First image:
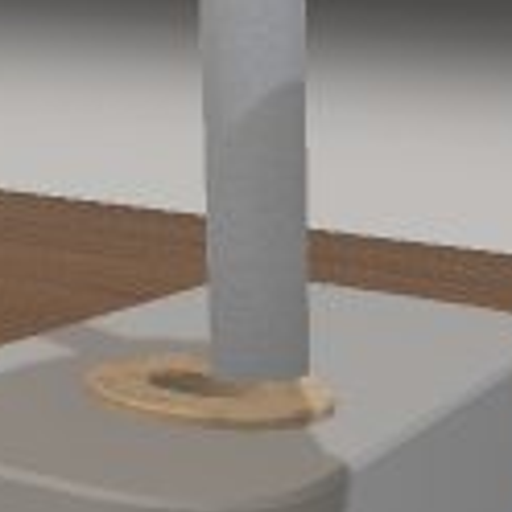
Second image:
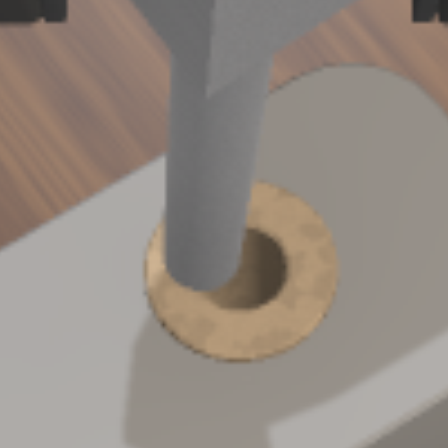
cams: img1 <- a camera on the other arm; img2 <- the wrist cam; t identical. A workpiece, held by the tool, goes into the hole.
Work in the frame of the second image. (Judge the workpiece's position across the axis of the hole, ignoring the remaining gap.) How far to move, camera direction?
1.4 mm toward the camera.
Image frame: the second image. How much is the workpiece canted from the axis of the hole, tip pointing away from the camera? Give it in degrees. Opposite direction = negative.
5
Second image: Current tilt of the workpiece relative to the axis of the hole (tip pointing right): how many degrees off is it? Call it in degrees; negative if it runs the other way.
-5
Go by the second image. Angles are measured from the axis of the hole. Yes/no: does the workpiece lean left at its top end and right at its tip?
no
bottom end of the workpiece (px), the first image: [260, 372]
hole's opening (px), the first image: [210, 382]
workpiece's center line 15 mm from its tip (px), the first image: [256, 200]
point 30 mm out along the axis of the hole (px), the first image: [242, 27]
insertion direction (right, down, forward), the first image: [-0.06, 0.96, 0.27]
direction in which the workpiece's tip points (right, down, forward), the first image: [0.05, 0.97, 0.25]
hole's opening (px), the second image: [240, 266]
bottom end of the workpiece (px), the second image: [201, 254]
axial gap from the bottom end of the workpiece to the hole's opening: 0.9 mm
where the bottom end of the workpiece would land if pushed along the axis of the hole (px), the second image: [201, 258]
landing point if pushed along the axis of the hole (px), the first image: [259, 382]
